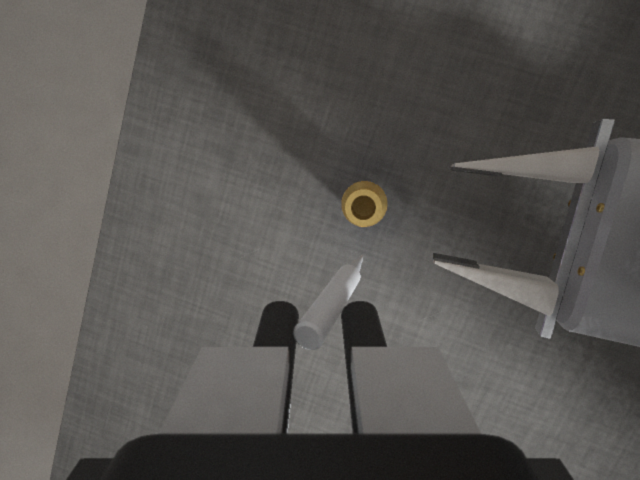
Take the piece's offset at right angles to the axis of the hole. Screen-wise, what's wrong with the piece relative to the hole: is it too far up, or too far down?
It's too far down on the screen.

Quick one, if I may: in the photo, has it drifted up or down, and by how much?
Down, 24.3 mm

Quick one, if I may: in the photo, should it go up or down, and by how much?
Up, 24.3 mm

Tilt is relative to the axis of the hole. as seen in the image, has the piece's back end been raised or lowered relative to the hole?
it's been lowered.

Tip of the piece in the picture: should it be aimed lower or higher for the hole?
lower

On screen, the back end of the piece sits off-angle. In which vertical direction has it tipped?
Down

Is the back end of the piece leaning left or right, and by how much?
Left, 11°

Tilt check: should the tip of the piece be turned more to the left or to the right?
left
